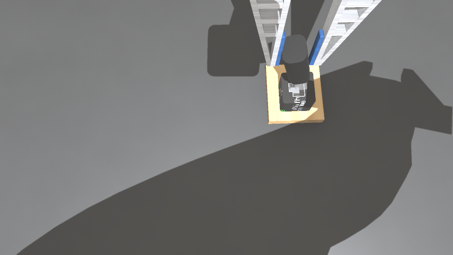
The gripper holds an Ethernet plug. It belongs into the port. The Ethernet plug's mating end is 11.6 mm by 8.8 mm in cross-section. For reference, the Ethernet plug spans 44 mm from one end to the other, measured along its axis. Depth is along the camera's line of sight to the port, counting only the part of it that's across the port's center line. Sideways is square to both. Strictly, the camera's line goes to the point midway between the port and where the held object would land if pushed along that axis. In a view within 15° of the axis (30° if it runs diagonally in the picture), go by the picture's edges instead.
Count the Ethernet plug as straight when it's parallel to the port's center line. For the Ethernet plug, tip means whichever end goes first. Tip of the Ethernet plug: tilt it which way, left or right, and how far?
12° to the left
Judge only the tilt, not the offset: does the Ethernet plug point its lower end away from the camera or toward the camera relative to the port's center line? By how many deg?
Away, 8°
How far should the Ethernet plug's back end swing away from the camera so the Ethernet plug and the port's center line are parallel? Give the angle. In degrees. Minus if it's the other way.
8
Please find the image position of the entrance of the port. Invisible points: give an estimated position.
(298, 87)
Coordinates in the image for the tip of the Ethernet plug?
(300, 81)
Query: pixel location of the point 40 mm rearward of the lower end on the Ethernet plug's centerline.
(294, 52)
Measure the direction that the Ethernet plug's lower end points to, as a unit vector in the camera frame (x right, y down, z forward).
[0.30, 0.22, 0.93]
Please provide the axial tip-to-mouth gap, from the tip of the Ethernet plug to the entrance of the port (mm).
9.4 mm
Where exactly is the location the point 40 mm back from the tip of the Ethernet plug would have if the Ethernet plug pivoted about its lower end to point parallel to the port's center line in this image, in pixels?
(315, 48)
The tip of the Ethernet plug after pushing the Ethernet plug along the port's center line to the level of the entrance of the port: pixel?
(298, 87)
